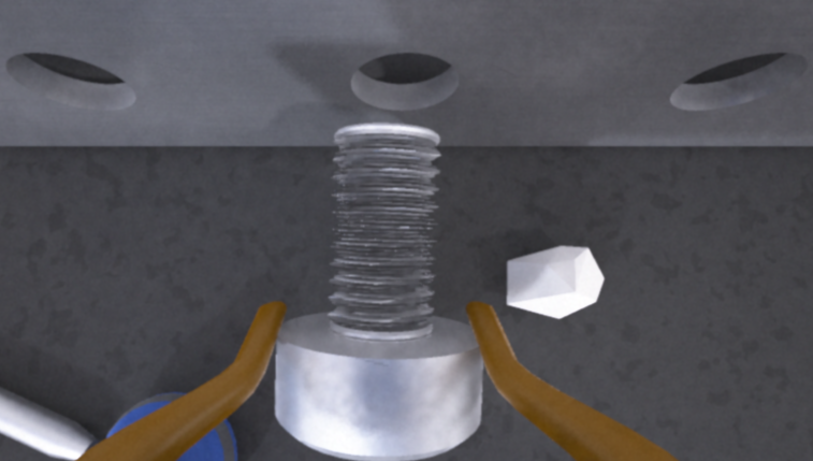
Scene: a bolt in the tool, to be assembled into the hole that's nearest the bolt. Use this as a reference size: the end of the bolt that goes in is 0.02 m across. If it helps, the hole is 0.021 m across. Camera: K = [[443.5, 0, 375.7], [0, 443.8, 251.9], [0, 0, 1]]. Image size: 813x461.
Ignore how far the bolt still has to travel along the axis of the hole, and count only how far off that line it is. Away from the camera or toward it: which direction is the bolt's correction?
Away from the camera.
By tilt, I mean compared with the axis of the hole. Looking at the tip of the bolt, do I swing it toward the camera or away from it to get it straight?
Away
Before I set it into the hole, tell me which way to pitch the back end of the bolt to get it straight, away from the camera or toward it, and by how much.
Toward the camera by 12.1°
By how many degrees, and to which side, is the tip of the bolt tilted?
2.5° to the right
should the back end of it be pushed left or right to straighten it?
right
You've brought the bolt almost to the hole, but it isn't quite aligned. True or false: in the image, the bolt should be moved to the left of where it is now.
False
